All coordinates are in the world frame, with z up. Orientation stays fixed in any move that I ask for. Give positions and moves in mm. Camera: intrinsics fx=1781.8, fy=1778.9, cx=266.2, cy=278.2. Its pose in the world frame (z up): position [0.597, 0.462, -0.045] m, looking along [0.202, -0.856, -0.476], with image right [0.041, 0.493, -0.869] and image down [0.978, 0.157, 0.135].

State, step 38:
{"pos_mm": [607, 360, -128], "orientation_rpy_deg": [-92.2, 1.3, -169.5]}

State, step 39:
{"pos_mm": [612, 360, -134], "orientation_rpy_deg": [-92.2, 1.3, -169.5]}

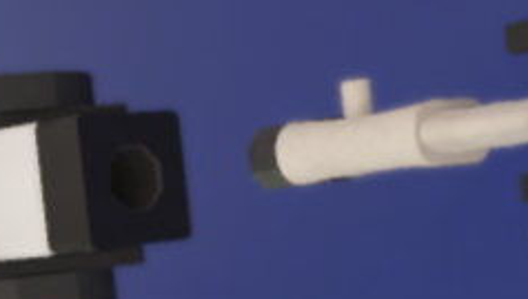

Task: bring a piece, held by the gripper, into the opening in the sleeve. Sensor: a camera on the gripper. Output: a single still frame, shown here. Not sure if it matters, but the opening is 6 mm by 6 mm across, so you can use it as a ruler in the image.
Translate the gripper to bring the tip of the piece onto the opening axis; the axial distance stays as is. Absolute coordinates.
[612, 360, -134]

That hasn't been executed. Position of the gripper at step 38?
[607, 360, -128]

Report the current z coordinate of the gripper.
-134 mm
